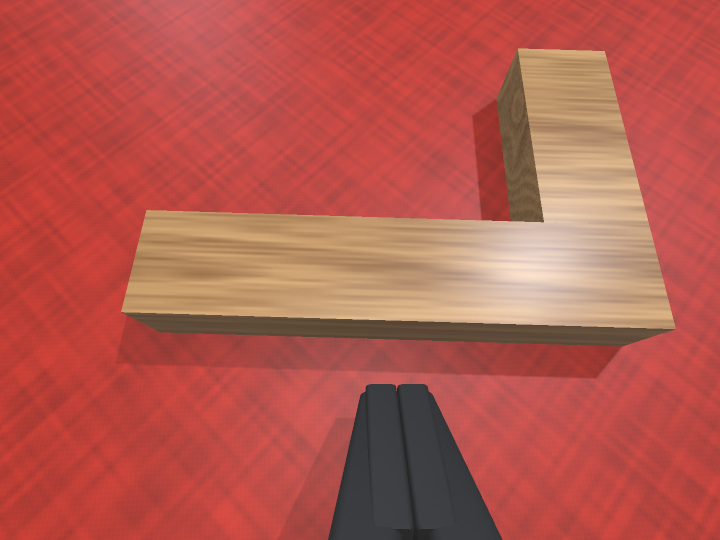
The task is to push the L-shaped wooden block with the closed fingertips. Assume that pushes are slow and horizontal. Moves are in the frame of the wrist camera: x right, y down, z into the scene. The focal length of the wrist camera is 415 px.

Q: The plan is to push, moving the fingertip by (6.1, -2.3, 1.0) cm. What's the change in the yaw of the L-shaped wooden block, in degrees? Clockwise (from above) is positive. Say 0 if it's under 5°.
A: -8
